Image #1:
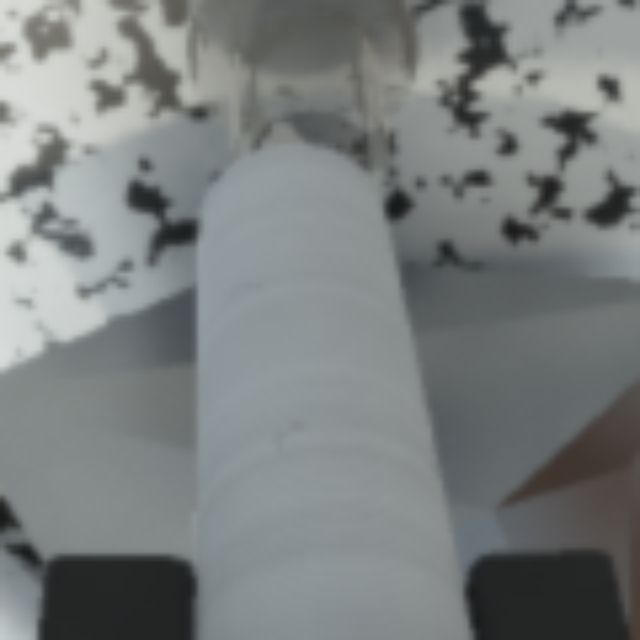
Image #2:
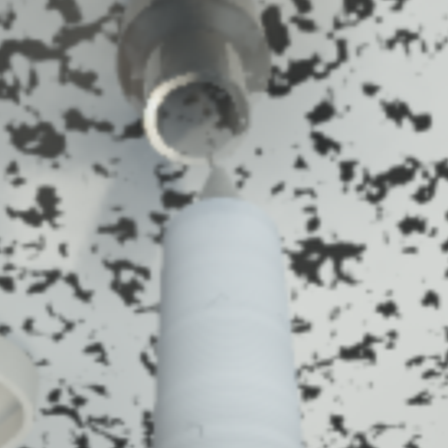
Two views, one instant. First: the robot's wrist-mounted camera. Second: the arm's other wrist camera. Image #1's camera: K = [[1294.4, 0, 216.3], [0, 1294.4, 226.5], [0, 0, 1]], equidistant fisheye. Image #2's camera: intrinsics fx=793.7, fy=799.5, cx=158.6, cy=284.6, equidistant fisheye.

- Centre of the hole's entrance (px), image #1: (311,162)
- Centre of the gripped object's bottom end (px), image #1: (282,132)
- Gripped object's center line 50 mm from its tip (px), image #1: (316,469)
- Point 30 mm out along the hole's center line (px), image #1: (326,353)
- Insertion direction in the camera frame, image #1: [0.01, -0.61, 0.79]
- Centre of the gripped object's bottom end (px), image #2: (218,171)
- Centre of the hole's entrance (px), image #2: (196,119)
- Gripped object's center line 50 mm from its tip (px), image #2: (227,430)
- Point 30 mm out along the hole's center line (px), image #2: (202,223)
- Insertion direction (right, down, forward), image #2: [0.01, -0.61, 0.79]
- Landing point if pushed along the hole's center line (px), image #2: (217,158)
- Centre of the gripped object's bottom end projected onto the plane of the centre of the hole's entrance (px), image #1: (281,108)

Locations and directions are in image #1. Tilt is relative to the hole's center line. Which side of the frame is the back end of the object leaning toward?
Right

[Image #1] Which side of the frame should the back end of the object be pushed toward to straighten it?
Left

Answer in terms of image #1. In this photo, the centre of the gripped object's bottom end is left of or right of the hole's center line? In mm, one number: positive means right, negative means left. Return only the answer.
-2.9

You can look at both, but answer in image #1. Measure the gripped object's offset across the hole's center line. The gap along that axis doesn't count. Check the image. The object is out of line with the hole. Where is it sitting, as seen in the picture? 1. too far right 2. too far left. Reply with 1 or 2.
2

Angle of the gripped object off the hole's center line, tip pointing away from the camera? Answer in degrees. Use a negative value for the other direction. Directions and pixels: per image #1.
5

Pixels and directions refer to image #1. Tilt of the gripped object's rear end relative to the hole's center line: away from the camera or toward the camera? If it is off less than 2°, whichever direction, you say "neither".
Toward

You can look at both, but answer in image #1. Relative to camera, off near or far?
Near
